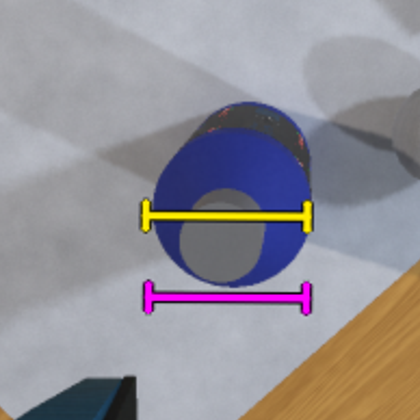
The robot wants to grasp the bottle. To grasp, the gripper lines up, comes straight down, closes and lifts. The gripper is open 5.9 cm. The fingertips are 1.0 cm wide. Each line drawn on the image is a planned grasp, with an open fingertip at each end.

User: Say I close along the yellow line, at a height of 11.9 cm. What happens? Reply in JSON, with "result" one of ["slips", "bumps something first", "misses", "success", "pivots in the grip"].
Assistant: {"result": "success"}
